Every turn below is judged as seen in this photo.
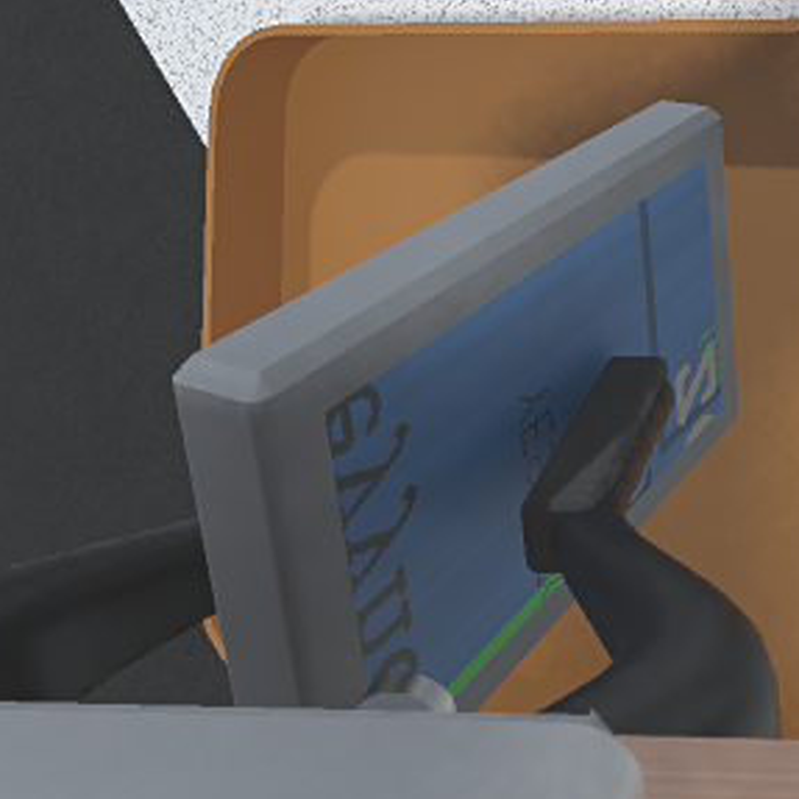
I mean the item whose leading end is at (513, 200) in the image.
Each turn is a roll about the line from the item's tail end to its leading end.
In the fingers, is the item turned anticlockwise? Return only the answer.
No
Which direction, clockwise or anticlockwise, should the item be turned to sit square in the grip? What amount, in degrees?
18.5° anticlockwise
